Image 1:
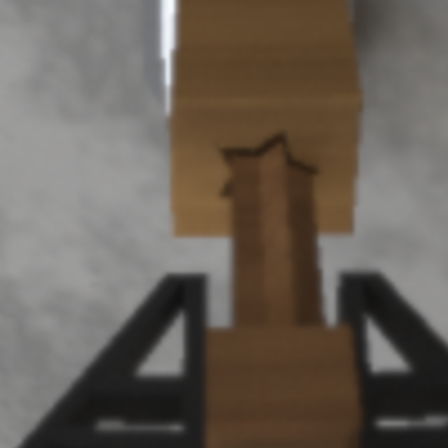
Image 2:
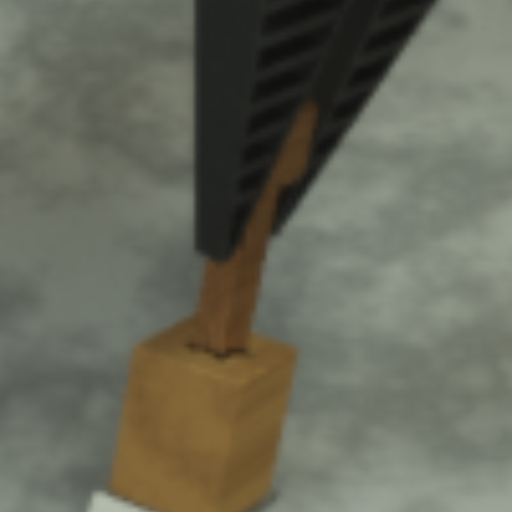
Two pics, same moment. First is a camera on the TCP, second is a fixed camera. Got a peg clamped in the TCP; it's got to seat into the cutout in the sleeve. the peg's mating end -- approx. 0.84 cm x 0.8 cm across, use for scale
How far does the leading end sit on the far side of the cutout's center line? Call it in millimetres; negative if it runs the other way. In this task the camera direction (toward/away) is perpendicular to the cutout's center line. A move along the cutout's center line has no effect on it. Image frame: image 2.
0.3
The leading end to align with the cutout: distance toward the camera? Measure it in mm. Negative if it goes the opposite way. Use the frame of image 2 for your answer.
0.3
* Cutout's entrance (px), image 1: x=264, y=173
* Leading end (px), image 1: x=266, y=173
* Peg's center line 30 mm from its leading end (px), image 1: x=278, y=404
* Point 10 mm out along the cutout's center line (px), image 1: x=267, y=240
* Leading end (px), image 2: x=217, y=344
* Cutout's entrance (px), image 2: x=217, y=346
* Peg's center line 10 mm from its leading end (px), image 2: x=229, y=281
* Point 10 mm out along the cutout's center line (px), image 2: x=228, y=282
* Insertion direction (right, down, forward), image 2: [-0.10, 0.86, 0.51]
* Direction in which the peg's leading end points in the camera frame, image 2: [-0.11, 0.85, 0.51]
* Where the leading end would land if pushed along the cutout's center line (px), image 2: x=217, y=345
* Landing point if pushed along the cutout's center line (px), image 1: x=266, y=172
